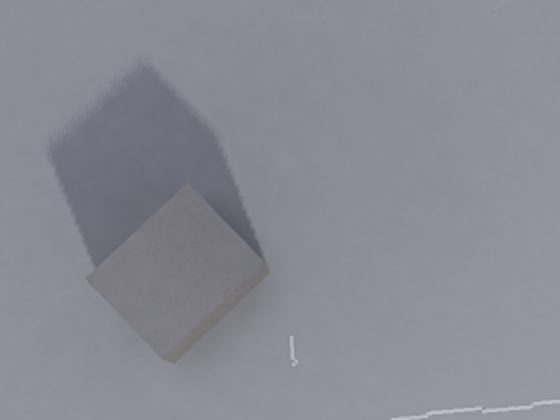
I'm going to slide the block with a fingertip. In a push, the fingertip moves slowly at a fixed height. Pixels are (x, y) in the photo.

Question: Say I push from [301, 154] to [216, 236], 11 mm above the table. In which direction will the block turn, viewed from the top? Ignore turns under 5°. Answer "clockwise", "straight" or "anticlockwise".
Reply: straight
